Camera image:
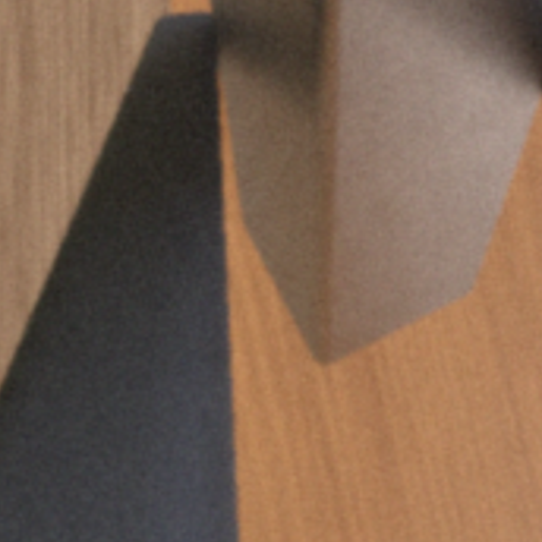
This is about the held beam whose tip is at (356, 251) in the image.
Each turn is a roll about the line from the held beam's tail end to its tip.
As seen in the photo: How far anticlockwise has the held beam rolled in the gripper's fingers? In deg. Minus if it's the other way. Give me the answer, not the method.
22
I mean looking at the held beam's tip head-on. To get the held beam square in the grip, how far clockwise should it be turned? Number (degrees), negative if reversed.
-22
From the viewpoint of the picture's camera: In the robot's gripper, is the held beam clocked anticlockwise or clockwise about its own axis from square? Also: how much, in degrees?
anticlockwise, 22°
